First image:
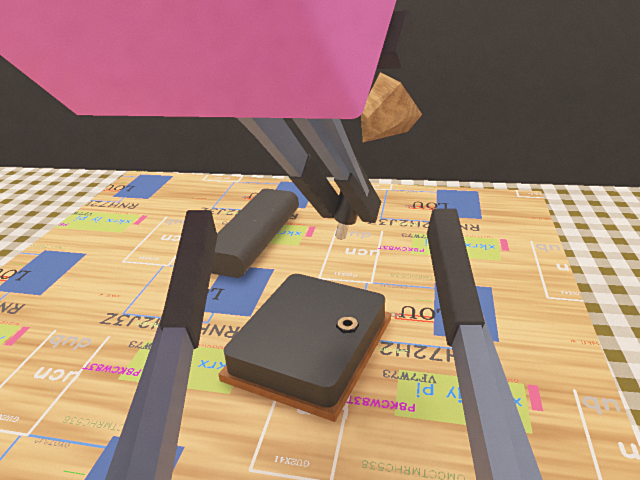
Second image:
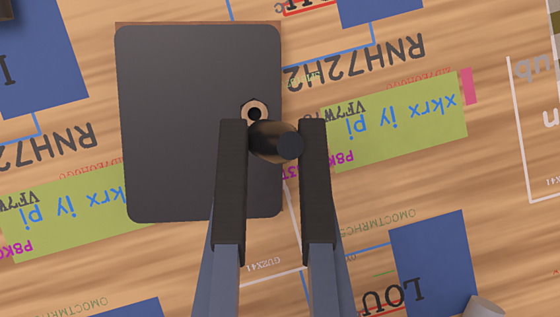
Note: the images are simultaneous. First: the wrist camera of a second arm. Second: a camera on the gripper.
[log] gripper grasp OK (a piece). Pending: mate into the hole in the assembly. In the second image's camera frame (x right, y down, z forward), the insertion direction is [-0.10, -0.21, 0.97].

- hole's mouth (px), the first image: (347, 323)
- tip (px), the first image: (339, 237)
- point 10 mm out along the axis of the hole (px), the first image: (347, 308)
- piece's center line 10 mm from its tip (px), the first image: (344, 220)
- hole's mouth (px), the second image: (254, 113)
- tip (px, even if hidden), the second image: (253, 135)
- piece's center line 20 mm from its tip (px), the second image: (273, 141)
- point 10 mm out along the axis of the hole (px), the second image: (256, 117)
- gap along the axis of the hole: 53.8 mm
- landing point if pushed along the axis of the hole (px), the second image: (245, 113)
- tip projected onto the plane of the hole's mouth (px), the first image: (341, 321)

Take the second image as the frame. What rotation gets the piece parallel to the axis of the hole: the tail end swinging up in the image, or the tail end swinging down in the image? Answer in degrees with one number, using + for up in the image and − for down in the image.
-5

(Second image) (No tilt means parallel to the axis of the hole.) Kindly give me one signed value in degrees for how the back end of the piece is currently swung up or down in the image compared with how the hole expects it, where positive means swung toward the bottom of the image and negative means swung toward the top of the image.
-5°

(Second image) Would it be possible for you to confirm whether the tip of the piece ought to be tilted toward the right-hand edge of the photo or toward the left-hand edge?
It ought to be tilted toward the right-hand edge.

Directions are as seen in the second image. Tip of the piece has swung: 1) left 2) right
1
